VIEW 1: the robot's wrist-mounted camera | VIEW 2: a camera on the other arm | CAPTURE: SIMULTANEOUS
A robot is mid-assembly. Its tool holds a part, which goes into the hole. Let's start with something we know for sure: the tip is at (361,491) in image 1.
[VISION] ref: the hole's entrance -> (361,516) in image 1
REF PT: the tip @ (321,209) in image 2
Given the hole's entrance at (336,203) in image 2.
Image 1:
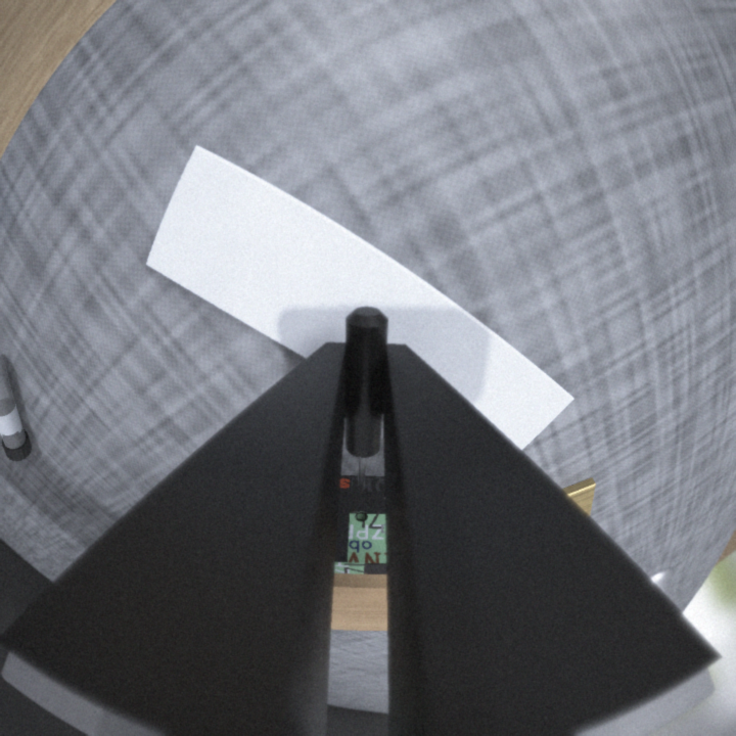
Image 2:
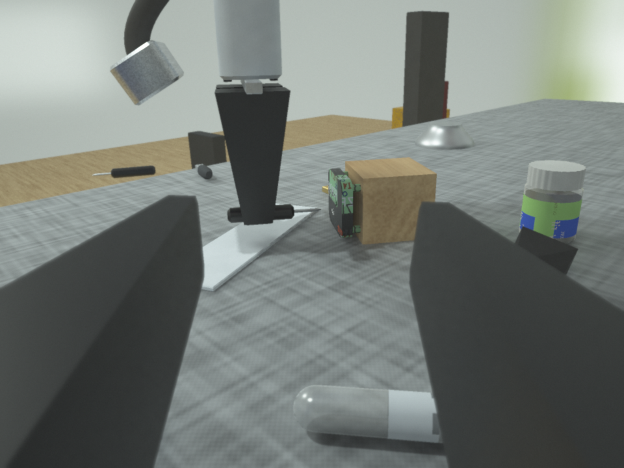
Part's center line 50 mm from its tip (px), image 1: (365,357)
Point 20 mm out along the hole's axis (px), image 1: (362,478)
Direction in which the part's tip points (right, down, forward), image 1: [-0.03, 0.87, 0.50]
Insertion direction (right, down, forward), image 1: [-0.03, 0.87, 0.49]
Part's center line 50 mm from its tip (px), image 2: (246,214)
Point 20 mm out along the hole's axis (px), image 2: (306,205)
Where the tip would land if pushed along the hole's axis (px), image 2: (336,208)
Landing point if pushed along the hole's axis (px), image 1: (361,509)
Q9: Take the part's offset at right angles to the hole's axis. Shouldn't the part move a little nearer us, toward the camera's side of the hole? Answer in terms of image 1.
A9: Yes
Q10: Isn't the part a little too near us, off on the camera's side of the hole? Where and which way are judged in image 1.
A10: No
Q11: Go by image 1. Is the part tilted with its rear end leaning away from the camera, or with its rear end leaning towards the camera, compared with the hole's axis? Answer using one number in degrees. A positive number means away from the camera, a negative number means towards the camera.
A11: -0.5
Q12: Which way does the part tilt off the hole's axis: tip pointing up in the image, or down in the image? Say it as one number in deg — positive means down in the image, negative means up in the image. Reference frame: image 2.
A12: 0.5
